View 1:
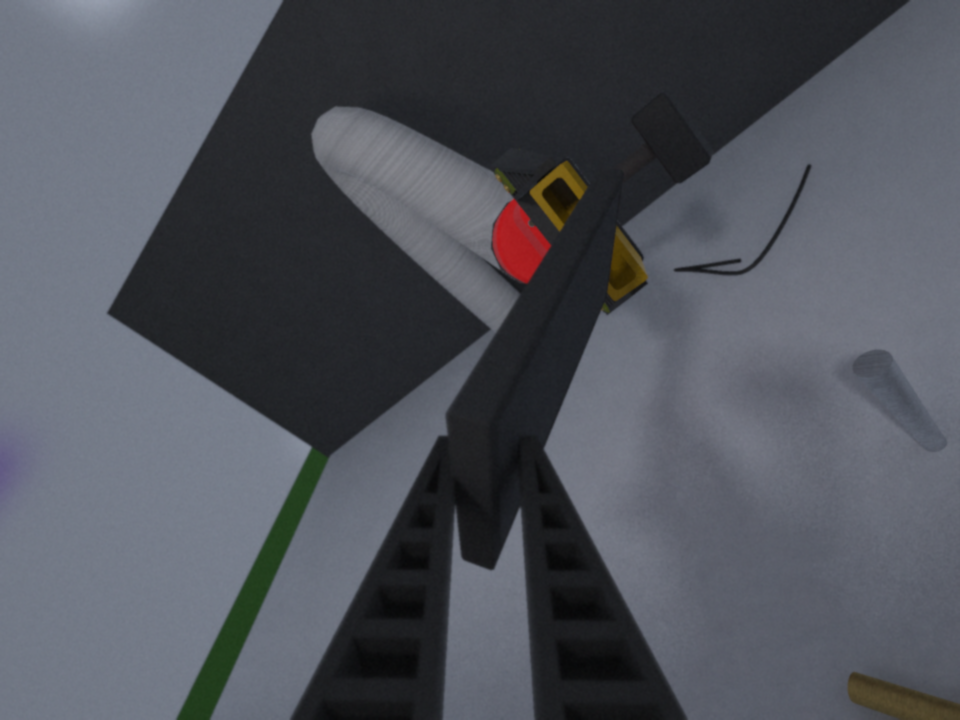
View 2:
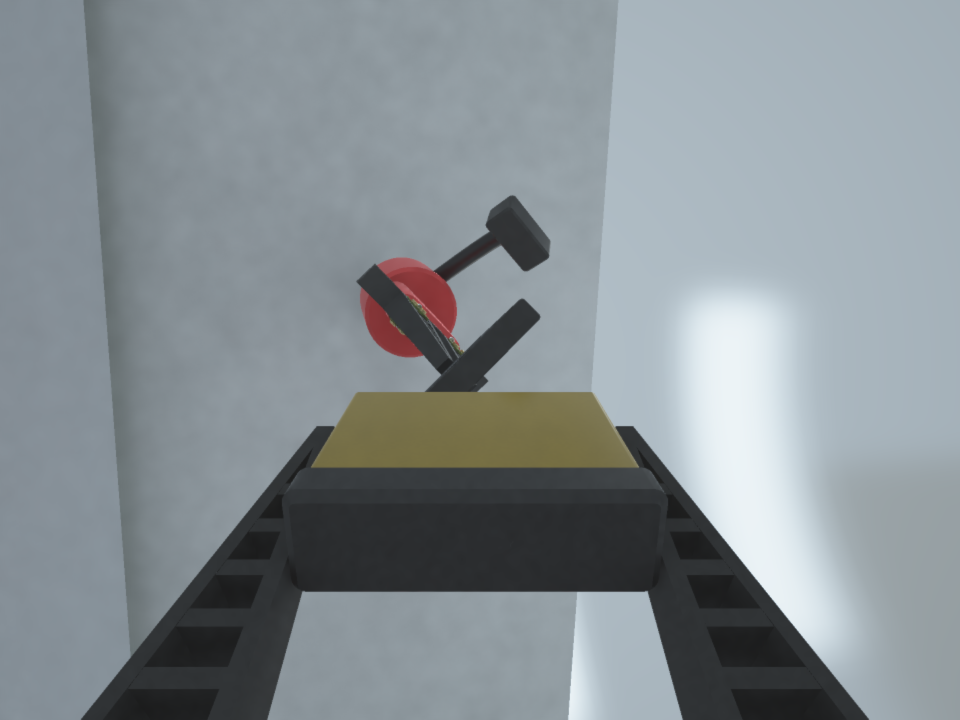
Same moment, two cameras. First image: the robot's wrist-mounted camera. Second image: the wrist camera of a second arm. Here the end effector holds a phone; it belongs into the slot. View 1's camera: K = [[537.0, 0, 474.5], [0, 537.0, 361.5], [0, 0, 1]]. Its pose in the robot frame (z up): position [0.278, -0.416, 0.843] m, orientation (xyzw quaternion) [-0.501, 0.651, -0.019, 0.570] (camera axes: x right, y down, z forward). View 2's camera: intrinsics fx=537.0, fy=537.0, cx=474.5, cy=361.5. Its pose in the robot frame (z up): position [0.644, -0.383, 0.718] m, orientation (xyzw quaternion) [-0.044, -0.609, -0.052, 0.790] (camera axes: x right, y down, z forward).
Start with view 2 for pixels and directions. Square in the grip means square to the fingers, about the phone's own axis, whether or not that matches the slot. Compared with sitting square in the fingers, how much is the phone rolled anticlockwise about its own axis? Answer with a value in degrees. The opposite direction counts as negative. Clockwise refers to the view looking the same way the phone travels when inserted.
1.5
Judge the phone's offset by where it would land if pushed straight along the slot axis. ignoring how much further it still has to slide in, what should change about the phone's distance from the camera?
make it farther
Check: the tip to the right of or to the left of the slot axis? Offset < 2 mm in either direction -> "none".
none
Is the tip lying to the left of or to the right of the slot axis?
left
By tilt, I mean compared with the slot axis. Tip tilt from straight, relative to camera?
20.3° toward the camera.
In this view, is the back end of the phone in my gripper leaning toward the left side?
Yes
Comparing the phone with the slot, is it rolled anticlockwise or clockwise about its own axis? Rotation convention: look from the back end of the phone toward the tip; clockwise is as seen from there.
clockwise
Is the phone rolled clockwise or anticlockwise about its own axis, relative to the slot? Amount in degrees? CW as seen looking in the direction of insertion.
44.1 deg clockwise
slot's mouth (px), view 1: (589, 235)
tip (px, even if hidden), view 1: (602, 238)
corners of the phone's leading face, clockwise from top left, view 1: (599, 168), (623, 170), (605, 297), (585, 294)
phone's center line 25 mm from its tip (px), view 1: (587, 268)
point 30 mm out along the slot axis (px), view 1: (588, 247)
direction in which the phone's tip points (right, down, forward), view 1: [0.39, -0.61, 0.69]
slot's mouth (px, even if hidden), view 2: (474, 424)
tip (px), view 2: (473, 366)
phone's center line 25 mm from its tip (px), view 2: (466, 369)
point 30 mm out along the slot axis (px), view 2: (474, 386)
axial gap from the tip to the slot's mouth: 30.8 mm
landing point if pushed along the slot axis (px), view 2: (472, 401)
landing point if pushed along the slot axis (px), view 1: (602, 226)
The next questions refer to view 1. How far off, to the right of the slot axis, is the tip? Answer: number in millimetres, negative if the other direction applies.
5.4
